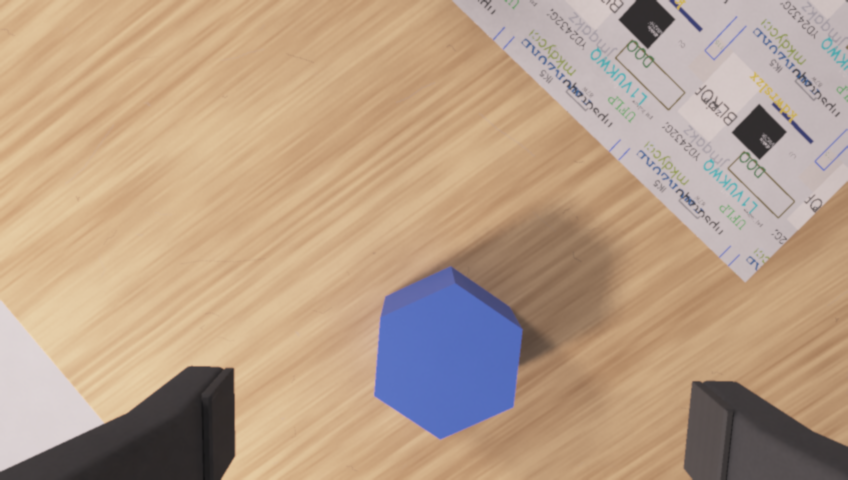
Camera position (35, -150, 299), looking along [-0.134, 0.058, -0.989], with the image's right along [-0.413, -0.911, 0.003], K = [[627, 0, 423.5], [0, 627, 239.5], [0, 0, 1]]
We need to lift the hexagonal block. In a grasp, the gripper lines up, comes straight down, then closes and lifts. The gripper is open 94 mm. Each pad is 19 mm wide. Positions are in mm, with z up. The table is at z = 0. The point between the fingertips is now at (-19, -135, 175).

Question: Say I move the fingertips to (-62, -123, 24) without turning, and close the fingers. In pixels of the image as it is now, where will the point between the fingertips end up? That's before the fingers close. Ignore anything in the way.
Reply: (454, 366)

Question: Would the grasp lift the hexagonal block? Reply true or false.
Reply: true

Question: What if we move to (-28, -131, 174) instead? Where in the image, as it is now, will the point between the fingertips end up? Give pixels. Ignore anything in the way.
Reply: (459, 457)
